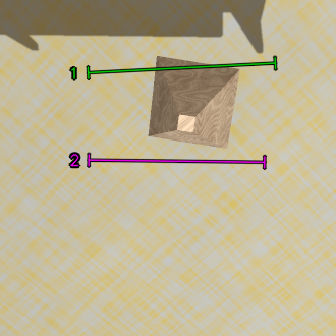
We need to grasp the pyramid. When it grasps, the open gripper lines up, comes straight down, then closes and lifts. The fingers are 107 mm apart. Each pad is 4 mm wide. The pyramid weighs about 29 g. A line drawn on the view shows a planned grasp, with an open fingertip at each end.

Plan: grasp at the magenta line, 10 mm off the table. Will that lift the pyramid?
No
